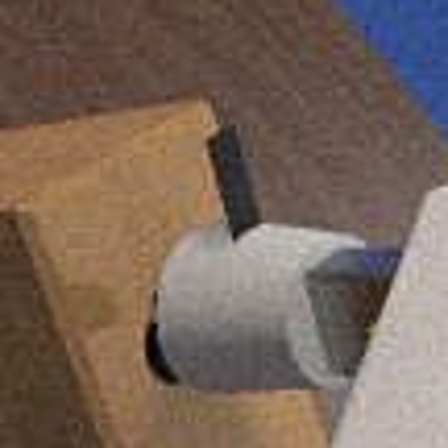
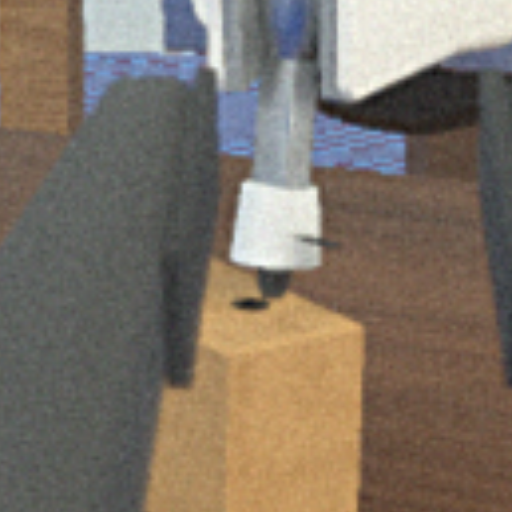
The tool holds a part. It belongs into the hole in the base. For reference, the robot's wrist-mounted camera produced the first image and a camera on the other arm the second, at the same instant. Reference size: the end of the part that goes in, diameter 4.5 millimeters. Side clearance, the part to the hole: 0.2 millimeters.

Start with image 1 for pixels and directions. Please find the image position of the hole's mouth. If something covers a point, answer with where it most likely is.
(171, 345)
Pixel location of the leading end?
(166, 303)
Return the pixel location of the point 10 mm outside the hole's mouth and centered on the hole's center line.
(287, 333)
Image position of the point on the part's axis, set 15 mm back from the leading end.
(336, 310)
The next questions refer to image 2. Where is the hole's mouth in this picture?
(250, 304)
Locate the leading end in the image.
(272, 298)
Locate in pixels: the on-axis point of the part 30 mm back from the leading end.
(288, 74)
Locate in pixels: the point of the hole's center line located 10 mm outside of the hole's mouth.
(252, 233)
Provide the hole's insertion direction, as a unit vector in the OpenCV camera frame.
[-0.03, 0.97, 0.25]
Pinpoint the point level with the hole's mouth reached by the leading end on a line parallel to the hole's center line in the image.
(272, 310)
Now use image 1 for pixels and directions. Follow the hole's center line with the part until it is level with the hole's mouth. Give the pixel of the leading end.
(145, 305)
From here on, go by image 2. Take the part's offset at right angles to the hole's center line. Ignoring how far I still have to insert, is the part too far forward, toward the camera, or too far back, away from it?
It's too far forward.
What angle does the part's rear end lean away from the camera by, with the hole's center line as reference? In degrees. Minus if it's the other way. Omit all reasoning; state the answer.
7.7
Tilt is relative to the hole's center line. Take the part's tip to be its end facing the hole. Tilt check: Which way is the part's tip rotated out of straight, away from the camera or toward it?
The tip is rotated 7.7° toward the camera.
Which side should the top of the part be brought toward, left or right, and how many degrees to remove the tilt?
Left, 3.0°
